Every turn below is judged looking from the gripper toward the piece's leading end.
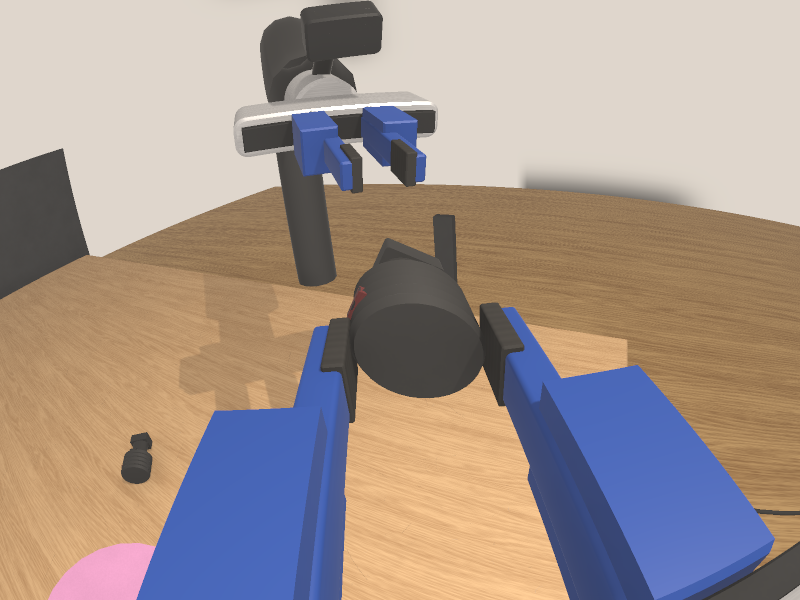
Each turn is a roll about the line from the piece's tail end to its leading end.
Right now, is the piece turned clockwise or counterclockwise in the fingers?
clockwise
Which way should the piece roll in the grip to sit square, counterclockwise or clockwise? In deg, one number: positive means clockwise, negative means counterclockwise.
-29
